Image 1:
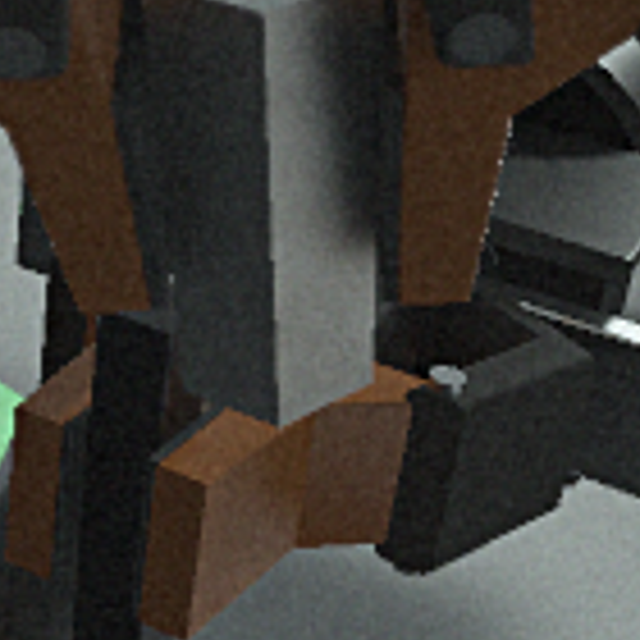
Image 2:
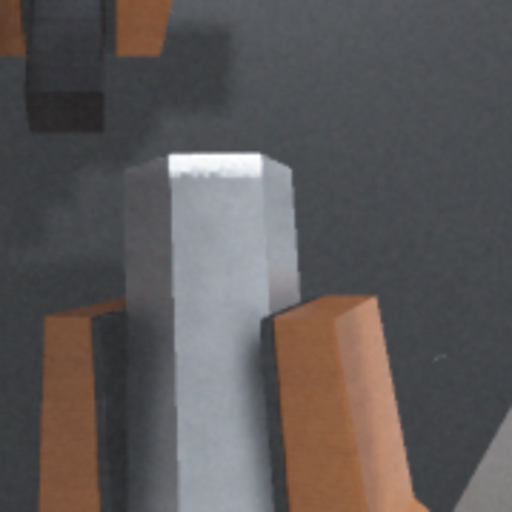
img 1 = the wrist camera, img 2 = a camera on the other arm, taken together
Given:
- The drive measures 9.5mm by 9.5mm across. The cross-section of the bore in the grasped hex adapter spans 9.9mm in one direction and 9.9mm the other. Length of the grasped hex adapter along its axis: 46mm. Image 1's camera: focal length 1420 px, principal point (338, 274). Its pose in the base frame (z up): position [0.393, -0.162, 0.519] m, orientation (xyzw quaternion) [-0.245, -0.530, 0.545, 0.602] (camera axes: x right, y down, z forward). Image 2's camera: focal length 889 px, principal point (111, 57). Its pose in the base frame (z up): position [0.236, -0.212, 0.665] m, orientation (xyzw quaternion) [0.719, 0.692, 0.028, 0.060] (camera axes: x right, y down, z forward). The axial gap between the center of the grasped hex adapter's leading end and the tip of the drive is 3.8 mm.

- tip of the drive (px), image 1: (157, 303)
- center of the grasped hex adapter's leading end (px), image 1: (276, 349)
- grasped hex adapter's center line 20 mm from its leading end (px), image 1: (270, 194)
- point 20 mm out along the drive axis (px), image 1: (174, 130)
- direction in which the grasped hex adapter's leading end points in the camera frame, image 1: [0.00, 0.73, 0.68]
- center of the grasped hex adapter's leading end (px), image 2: (207, 167)
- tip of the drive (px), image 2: (65, 112)
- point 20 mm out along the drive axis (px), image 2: (59, 267)
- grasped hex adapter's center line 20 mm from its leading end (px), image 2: (214, 333)
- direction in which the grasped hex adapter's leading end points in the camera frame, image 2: [-0.01, -0.95, 0.30]
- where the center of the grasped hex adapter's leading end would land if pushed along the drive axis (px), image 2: (205, 140)
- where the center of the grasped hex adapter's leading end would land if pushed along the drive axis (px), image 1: (271, 382)
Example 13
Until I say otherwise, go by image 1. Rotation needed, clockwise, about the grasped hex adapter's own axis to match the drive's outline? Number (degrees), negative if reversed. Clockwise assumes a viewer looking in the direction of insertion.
0
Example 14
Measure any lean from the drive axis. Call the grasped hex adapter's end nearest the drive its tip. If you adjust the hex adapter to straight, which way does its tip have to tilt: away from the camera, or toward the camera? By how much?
Toward the camera, 17 degrees
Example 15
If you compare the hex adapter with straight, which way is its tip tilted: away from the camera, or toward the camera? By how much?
Away from the camera, 17 degrees
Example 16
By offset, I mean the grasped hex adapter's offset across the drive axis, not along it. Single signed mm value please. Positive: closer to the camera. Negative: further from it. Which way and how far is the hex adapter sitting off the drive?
13.9
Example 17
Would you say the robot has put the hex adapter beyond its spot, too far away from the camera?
No
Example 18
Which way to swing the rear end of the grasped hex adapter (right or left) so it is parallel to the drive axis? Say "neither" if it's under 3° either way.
right
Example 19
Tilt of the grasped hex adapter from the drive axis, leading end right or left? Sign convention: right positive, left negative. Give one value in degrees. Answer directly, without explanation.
+8
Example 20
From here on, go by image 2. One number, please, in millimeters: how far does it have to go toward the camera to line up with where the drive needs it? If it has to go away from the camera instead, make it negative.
+7.2 mm
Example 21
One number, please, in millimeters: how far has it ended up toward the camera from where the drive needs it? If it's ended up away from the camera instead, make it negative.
-7.2 mm
